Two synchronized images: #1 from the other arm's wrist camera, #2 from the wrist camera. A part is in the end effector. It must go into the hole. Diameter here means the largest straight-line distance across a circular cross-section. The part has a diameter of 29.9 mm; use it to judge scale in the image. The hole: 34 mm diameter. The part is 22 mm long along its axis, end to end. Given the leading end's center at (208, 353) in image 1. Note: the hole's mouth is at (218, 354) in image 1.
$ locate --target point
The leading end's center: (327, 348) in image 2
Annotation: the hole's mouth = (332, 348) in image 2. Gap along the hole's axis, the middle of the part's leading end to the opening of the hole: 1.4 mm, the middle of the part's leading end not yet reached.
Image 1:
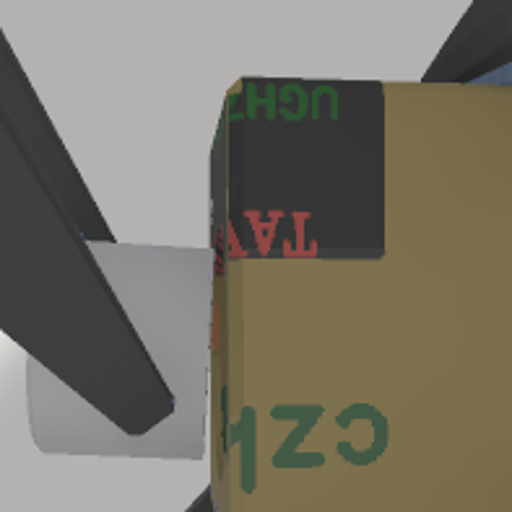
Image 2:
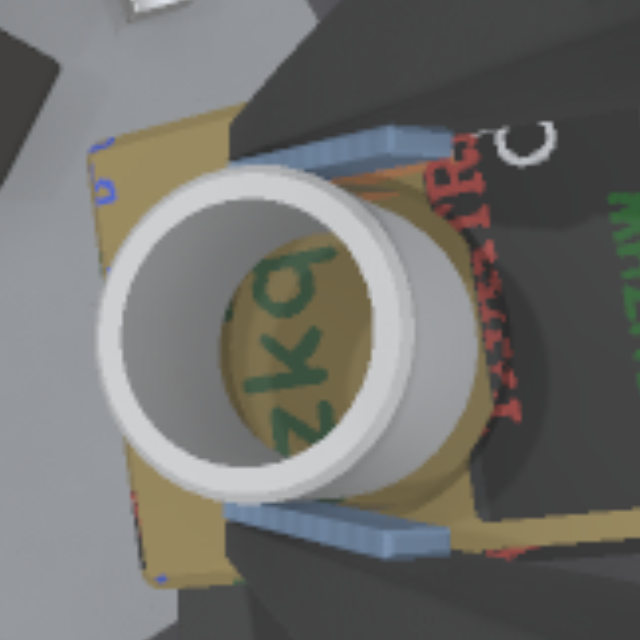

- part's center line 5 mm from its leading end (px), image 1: (173, 352)
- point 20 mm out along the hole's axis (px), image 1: (74, 356)
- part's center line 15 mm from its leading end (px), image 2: (273, 338)
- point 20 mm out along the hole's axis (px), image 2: (247, 348)
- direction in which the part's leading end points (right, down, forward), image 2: [0.48, 0.08, 0.87]
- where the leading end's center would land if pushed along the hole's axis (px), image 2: (332, 348)
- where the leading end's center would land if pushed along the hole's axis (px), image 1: (218, 353)

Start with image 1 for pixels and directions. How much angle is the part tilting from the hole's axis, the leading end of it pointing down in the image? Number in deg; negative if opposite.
3.7

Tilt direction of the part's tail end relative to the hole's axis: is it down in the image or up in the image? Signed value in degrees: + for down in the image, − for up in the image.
-3.7

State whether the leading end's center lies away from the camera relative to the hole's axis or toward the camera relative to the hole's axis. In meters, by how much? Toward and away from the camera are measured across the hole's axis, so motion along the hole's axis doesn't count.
0.0000 m

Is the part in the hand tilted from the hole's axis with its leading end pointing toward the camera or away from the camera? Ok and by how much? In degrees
3.1° toward

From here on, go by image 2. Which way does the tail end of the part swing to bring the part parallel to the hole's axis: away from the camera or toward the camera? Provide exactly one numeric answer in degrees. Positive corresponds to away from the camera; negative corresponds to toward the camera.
3.1
